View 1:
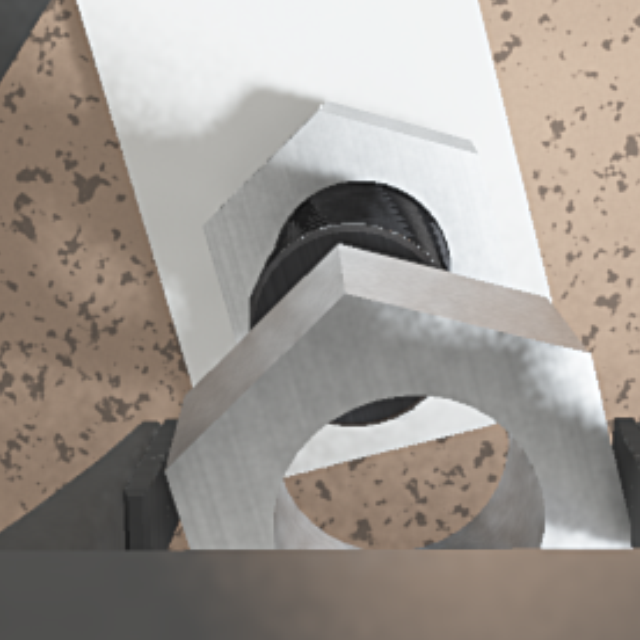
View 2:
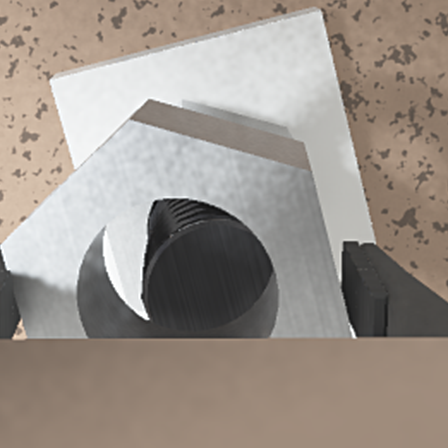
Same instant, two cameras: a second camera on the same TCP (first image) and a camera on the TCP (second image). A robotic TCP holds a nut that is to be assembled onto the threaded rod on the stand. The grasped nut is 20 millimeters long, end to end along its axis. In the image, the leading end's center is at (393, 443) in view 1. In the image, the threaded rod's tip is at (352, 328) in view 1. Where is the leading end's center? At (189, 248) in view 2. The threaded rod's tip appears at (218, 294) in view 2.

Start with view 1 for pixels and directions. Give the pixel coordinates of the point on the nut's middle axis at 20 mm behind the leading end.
(409, 523)
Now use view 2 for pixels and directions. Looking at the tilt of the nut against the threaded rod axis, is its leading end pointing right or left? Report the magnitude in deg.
right, 4°
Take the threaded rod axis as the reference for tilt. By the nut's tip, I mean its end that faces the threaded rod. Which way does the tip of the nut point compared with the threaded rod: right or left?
Right
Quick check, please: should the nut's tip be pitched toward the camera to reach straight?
Yes
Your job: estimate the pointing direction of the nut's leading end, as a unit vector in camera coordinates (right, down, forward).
[0.07, -0.14, 0.99]
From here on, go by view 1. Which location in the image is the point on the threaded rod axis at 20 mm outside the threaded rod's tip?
(345, 379)
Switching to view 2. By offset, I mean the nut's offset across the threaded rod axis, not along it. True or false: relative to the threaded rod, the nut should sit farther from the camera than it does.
True
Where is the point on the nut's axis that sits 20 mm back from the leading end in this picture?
(177, 295)
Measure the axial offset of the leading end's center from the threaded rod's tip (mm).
9 mm
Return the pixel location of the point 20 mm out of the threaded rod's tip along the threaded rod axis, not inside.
(223, 349)
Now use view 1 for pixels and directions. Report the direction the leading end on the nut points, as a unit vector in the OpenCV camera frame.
[-0.09, -0.21, 0.97]
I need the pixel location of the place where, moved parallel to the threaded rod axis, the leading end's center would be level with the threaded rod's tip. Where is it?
(394, 417)
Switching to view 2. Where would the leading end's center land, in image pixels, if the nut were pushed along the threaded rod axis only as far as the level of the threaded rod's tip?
(188, 230)
